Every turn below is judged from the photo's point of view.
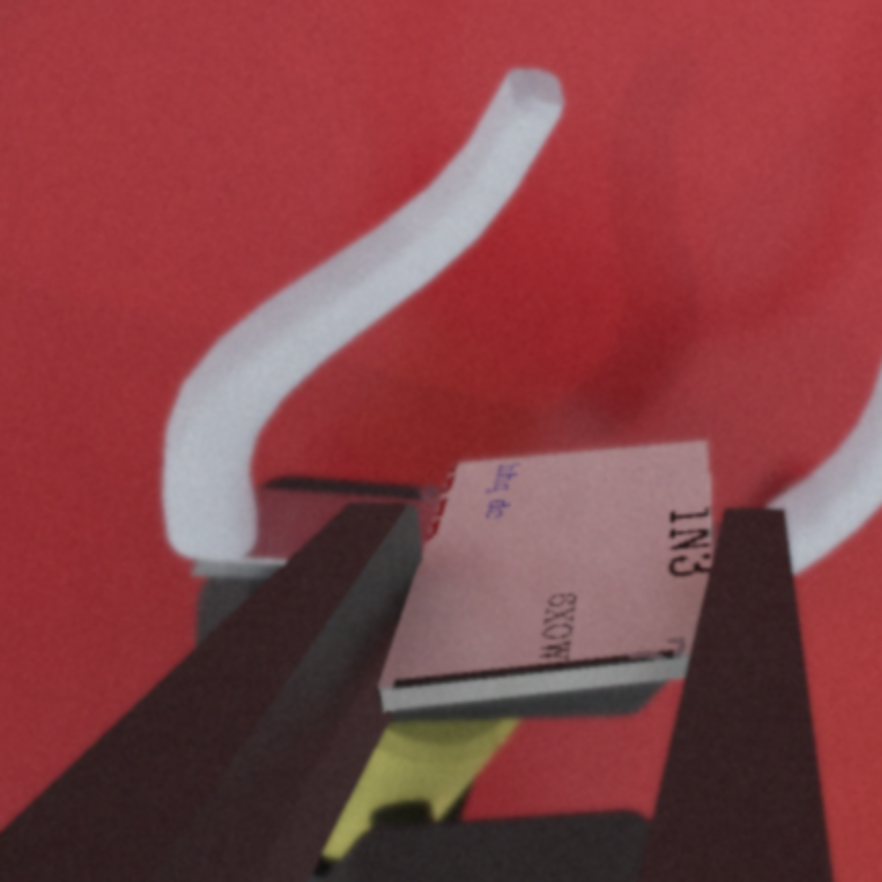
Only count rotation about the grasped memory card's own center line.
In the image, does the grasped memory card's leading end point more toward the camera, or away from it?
Away

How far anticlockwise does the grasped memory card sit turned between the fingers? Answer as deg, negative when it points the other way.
2

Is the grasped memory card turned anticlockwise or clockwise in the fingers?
Anticlockwise
